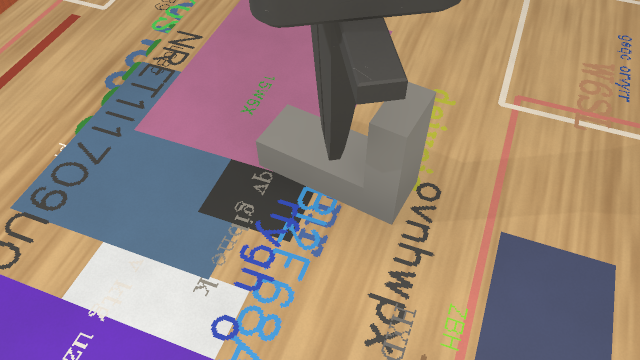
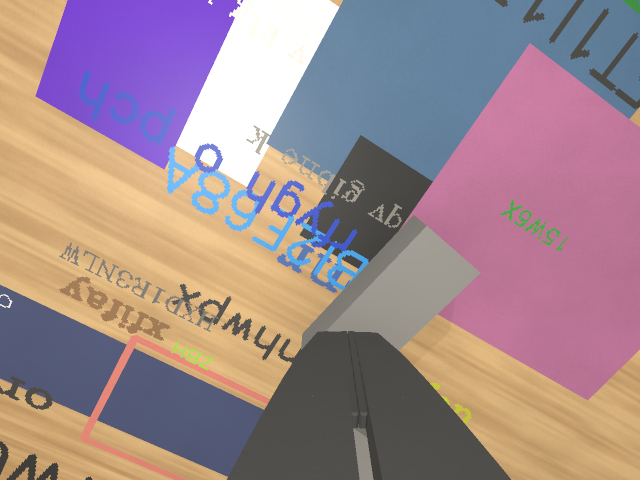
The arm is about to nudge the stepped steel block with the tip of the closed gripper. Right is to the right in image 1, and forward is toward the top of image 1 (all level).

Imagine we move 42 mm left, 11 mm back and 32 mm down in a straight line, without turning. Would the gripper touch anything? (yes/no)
no
